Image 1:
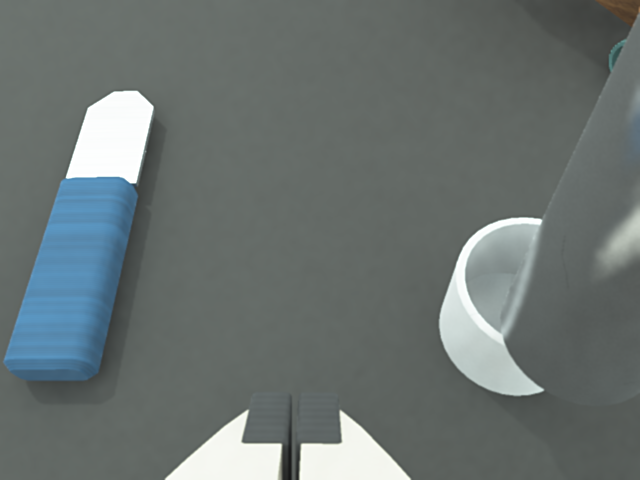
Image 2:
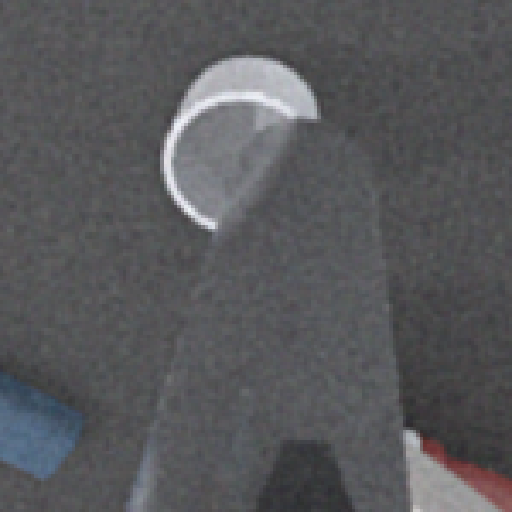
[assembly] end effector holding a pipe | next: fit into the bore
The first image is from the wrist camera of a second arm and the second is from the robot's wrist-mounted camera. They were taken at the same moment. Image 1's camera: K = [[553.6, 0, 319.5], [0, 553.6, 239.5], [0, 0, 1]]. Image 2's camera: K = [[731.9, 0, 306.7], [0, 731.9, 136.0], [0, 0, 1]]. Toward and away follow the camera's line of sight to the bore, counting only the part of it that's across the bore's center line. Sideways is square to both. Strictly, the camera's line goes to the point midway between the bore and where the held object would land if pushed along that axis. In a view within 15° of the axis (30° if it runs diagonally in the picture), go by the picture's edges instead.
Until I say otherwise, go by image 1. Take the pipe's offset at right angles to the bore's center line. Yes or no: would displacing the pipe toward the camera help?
No
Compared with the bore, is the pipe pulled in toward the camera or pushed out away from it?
Pulled in
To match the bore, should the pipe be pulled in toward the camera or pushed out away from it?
Pushed out
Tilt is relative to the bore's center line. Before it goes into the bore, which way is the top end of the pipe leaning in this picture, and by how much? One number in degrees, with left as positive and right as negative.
2.1°
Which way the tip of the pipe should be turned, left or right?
It should be turned to the left.
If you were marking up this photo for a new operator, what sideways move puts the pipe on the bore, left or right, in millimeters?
Left, 12.4 mm
